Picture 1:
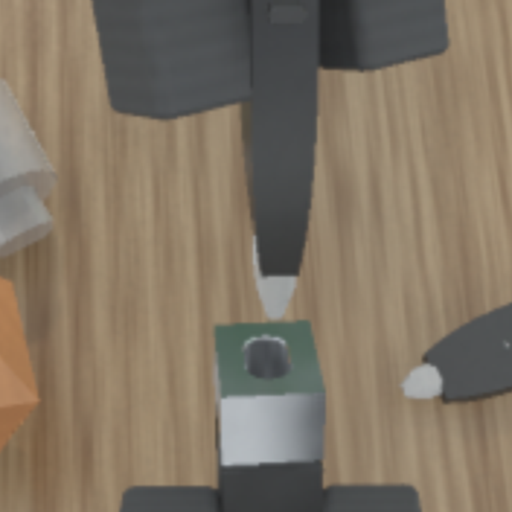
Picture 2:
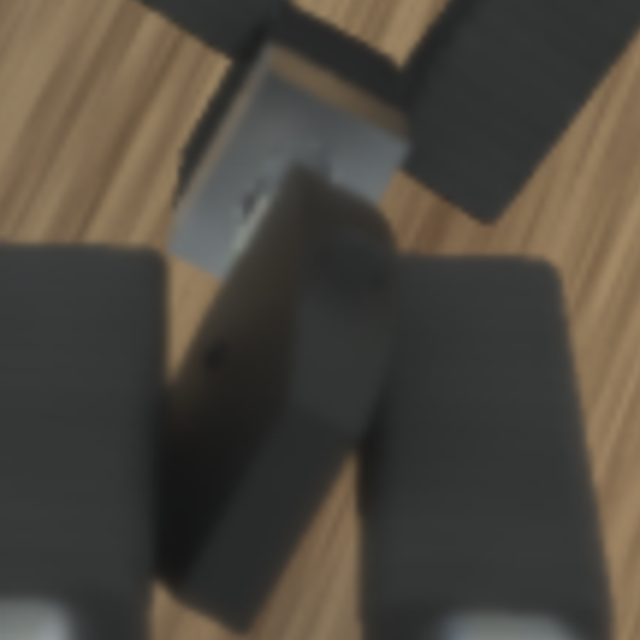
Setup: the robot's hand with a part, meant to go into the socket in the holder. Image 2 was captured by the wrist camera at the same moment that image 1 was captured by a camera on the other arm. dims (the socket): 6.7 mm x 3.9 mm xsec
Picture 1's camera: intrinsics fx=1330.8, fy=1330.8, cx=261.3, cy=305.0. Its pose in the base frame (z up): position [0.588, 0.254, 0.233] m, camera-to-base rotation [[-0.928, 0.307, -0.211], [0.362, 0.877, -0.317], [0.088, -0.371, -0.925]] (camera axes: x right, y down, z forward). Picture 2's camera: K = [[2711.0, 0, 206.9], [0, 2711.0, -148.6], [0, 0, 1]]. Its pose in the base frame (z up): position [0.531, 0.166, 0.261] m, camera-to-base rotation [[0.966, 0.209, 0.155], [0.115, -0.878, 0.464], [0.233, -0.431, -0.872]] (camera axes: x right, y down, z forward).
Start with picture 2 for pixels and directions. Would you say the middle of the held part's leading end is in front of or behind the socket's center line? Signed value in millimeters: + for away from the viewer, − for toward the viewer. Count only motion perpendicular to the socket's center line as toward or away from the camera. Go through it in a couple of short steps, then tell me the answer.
Picture 2: tip at (273, 223), socket at (288, 198)
Picture 1: tip at (274, 311), socket at (267, 357)
Let g be the gap along the axis, d the offset away from picture 2's camera, and s the offset to the right in picture 2
s ≈ -0.8 mm
In picture 2 it looks 1.3 mm out along the axis: 0.26 g + 0.96 d + 0.01 s = 1.3
In picture 1 it looks 4.1 mm out along the axis: 0.83 g + 0.46 d - 0.31 s = 4.1
Solving: g = 4.6 mm, d = 0.1 mm
=> 0.1

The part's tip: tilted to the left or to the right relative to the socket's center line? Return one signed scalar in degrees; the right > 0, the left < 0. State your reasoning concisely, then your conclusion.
Tip at (273, 223)
30 mm back along its center line: (269, 414)
If it were straight, that would be at (270, 412)
The difference has a component of 0.4 px to the left
At about 23.05 px/mm, that's 0.4 / 23.05 = 0.0 mm
Its back end leans asin(0.0 / 30) = 0° that way
=> 0

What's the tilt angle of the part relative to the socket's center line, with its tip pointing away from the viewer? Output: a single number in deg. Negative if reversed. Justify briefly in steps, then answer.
If it were straight, the part would be seen about 16° from end-on
It's seen about 16° from end-on
Its back end leans 16 - 16 = 0°
=> 0

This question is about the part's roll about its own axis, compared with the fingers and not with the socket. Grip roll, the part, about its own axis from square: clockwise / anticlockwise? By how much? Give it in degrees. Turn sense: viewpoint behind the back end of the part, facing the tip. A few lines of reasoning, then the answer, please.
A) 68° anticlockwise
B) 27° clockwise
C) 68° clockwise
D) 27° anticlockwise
Across its tip, its midline runs from (261, 217) to (284, 229)
Square in the fingers, that would run from (260, 222) to (286, 223)
So it's rolled about 27° clockwise
=> B
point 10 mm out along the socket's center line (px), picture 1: (267, 260)
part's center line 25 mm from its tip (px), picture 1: (275, 39)
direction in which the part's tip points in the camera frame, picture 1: [0.00, 0.86, 0.52]
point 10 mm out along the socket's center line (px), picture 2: (288, 249)
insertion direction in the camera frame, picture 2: [0.03, -0.14, 0.99]
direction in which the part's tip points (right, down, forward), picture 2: [0.03, -0.14, 0.99]
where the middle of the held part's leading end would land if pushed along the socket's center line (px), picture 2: (273, 201)
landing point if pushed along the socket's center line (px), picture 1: (273, 353)
